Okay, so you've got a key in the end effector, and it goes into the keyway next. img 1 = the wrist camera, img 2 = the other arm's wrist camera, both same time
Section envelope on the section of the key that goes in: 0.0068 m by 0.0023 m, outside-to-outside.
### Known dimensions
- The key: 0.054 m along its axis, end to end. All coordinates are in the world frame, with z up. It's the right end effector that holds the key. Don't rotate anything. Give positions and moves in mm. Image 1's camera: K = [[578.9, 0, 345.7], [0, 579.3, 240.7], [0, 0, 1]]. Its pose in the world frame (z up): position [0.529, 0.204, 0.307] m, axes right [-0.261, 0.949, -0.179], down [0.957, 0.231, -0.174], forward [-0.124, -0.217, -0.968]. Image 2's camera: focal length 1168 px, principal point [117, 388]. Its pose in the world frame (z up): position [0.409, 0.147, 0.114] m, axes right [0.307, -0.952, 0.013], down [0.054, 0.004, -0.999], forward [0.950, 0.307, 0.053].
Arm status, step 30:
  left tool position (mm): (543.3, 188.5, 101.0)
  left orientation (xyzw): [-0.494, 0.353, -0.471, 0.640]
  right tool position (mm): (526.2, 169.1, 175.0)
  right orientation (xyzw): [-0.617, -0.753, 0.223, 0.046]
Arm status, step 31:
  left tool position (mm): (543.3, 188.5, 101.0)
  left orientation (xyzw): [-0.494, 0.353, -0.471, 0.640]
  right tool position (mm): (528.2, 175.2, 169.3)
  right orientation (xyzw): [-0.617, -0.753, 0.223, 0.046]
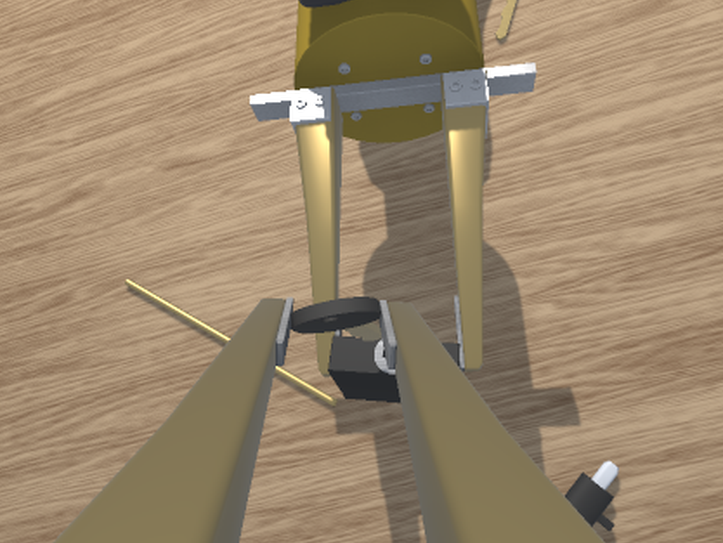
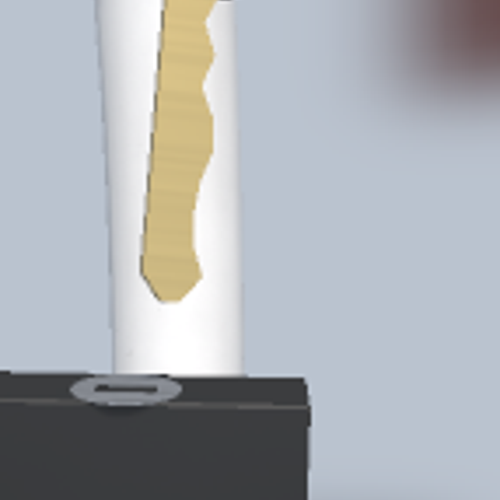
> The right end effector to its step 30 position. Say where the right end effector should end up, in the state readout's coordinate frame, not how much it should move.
(526.2, 169.1, 175.0)
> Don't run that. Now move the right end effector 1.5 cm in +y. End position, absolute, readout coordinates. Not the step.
(528.2, 190.2, 169.3)
